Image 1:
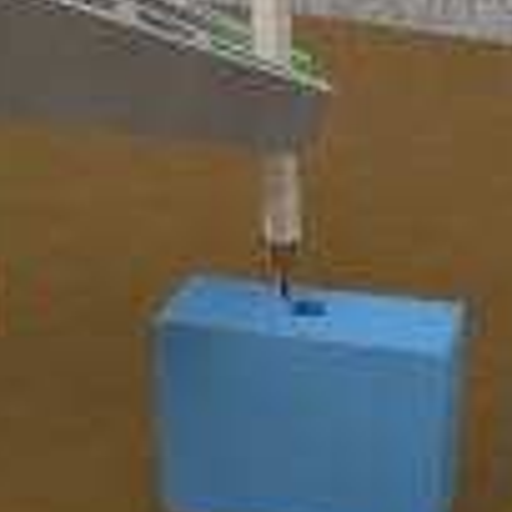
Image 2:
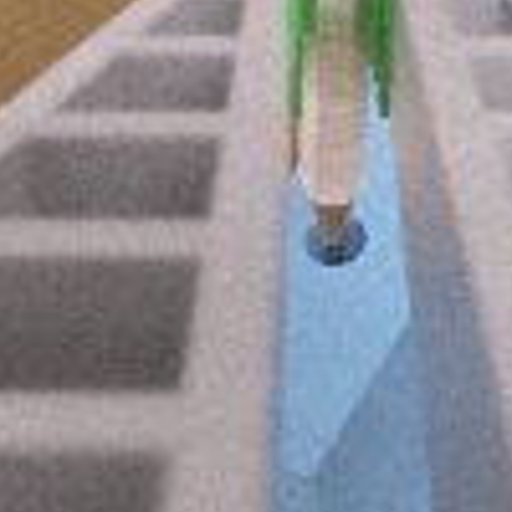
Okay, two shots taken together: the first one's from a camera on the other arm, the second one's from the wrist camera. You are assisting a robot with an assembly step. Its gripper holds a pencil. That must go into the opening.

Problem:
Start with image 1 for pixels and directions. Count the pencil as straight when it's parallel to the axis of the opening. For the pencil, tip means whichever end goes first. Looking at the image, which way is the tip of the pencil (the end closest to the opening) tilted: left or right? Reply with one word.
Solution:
right
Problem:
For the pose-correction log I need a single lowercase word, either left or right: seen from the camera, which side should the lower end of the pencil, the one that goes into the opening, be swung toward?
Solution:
left
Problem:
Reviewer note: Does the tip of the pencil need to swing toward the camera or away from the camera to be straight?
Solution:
The tip needs to swing 11° toward the camera.
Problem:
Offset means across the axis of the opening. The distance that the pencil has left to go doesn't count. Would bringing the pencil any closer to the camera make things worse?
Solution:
Yes
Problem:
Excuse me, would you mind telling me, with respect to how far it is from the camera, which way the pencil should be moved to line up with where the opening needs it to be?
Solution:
Farther from the camera
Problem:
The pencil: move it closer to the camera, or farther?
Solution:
Farther
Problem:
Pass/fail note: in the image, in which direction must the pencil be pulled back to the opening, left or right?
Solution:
Right
